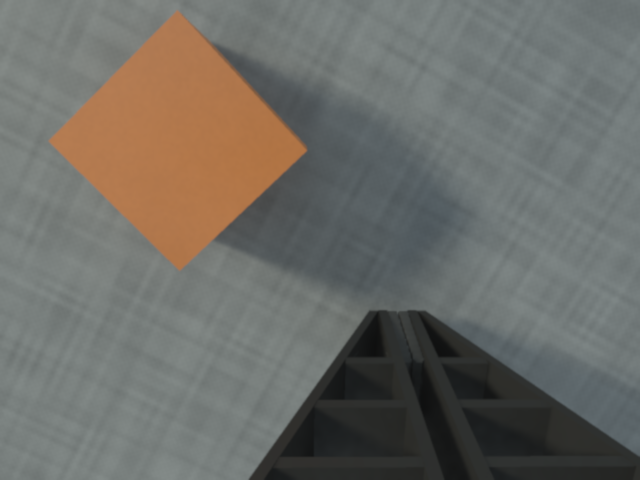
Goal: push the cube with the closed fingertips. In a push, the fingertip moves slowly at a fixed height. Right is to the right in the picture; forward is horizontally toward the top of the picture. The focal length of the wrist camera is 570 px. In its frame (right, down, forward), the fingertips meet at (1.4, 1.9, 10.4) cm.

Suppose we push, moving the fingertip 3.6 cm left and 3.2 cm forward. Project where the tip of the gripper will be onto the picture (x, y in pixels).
(191, 168)

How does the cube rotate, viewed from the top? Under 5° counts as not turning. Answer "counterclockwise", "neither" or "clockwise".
clockwise

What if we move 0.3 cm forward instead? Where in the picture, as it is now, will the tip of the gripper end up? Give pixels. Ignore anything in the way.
(395, 328)
